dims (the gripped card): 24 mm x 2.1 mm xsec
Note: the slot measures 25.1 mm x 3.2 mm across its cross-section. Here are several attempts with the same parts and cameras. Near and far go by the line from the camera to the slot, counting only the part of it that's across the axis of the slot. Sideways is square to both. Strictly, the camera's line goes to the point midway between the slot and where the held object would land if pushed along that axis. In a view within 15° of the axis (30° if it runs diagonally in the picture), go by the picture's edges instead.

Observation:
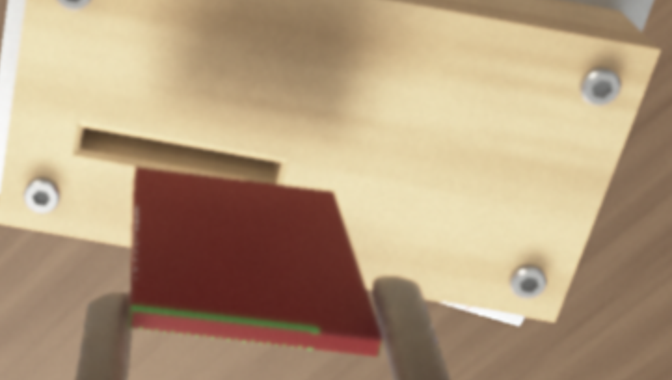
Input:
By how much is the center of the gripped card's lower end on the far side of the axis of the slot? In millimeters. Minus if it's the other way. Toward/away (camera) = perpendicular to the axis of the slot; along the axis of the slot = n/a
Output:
1
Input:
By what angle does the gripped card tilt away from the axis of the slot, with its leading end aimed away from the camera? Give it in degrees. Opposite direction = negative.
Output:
1
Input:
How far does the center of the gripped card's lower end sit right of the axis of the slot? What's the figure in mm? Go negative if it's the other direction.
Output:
6
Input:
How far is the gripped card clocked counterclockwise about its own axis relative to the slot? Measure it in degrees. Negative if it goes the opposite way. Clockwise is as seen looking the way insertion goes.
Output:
2
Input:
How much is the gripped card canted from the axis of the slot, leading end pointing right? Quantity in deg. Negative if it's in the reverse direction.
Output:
-3
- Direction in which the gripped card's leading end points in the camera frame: [0.01, -0.39, 0.92]

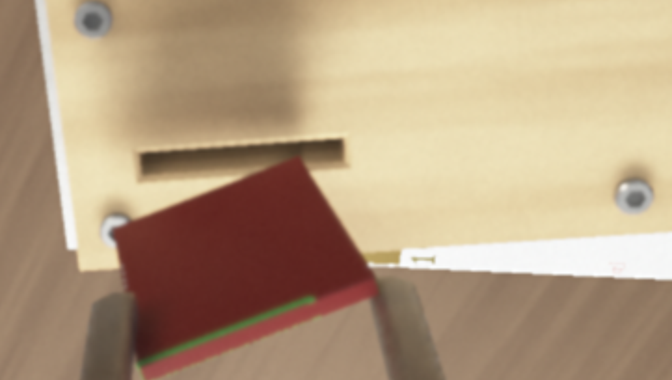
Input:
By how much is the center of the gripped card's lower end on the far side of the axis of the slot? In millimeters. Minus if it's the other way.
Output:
3
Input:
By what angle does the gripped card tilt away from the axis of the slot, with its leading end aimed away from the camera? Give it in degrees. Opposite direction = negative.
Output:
0
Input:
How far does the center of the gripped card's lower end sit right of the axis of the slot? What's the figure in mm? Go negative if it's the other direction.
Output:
-4
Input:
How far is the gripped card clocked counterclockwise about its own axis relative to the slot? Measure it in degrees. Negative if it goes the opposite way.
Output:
15
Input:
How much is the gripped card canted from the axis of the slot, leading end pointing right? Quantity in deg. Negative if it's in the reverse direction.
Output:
-9
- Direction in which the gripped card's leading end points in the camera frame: [-0.09, -0.33, 0.94]

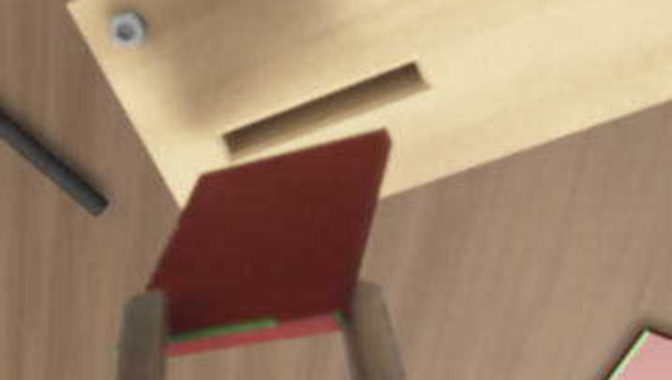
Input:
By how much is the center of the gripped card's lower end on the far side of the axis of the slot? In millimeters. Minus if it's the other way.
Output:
4
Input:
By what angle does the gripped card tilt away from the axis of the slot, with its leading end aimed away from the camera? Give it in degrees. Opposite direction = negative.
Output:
-6
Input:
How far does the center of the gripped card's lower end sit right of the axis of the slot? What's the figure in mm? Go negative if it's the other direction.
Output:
-3
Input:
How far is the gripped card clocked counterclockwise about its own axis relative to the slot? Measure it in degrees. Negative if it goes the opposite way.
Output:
-1
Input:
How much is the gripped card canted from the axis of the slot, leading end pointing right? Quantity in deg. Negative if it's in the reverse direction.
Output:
9
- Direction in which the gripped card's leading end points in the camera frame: [0.31, -0.53, 0.79]

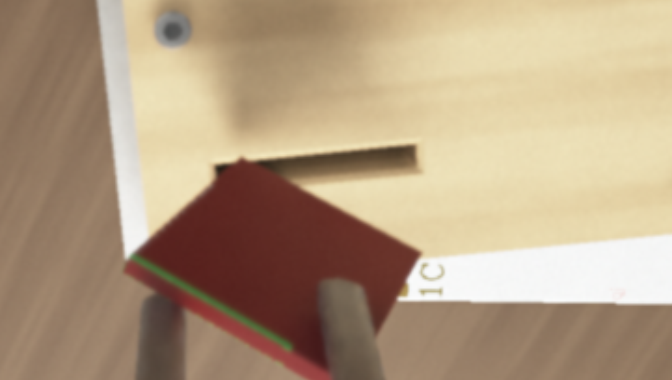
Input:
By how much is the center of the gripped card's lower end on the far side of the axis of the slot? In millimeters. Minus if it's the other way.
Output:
3
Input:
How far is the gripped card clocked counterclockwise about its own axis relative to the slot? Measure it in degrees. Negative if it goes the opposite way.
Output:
-27
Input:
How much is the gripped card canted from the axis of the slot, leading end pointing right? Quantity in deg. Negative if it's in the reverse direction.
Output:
24
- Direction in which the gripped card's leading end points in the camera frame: [0.42, -0.29, 0.86]

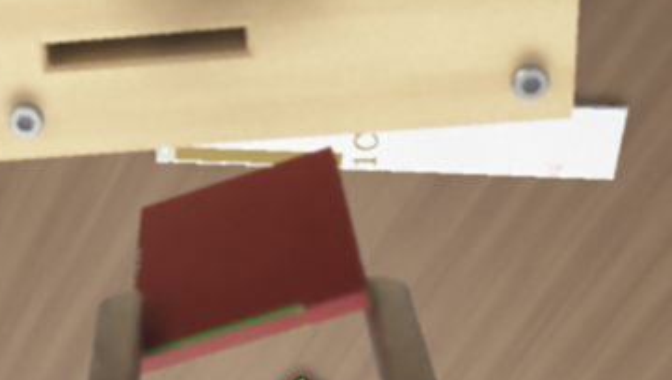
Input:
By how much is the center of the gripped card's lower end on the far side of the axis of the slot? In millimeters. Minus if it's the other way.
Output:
13
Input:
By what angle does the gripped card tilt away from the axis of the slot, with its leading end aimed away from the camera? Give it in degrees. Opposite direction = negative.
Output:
0
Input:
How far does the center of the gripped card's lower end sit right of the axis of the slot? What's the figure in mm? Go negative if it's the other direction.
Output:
11
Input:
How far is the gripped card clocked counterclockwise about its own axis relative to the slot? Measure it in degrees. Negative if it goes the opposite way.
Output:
16
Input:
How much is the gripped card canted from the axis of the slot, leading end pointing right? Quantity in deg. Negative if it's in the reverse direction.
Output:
0
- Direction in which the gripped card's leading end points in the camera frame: [0.05, -0.41, 0.91]

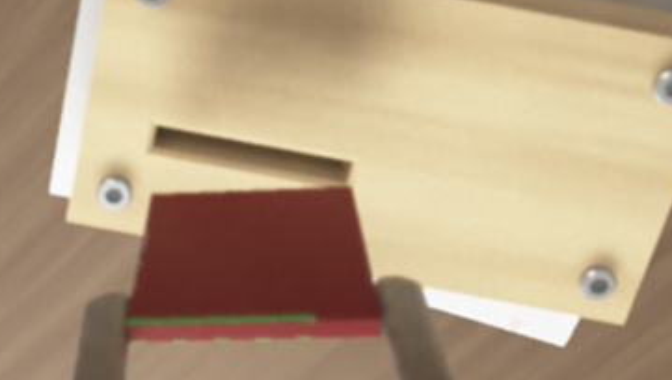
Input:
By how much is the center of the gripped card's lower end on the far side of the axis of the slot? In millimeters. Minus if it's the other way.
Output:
2
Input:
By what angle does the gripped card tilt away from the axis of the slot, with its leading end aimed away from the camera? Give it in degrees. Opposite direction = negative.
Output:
3
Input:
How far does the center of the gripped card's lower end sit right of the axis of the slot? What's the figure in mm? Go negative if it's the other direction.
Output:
-1
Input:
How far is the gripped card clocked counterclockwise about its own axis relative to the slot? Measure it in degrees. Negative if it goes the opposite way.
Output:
15
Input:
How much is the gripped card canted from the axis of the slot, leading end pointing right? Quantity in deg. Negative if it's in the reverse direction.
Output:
1
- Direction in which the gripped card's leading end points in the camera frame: [0.09, -0.34, 0.94]

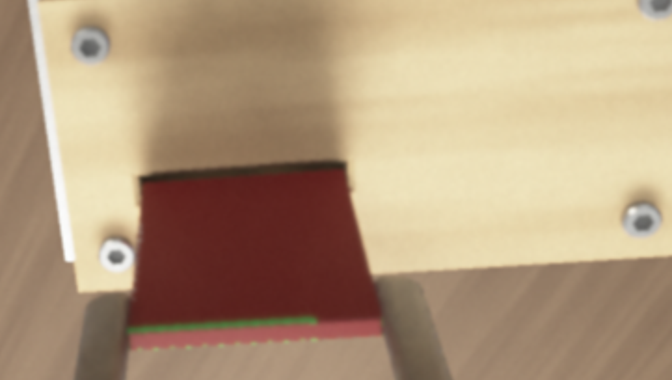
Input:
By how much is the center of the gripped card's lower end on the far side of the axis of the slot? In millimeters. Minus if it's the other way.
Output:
0
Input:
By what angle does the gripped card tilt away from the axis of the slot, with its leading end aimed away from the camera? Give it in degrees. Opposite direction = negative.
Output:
0
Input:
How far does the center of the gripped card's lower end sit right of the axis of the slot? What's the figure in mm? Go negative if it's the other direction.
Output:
0
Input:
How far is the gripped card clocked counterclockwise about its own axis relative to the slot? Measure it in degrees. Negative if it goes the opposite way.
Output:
0
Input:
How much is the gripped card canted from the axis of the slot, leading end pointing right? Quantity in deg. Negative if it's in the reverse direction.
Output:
0
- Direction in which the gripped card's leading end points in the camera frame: [0.05, -0.40, 0.91]

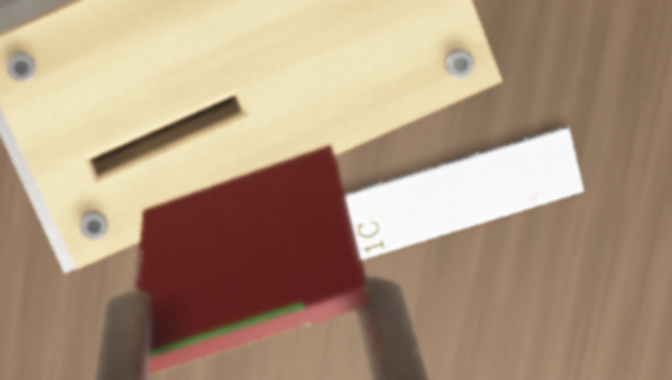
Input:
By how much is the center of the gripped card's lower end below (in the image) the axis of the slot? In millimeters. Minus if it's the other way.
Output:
-1
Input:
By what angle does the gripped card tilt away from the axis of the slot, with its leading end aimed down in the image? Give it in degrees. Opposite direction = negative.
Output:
-15
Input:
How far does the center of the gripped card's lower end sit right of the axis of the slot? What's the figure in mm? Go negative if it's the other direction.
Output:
5
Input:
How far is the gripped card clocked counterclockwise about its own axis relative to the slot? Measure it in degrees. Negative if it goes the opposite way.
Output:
-1
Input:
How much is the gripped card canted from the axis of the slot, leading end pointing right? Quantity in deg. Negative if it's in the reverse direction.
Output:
6
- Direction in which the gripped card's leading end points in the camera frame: [0.05, -0.40, 0.91]
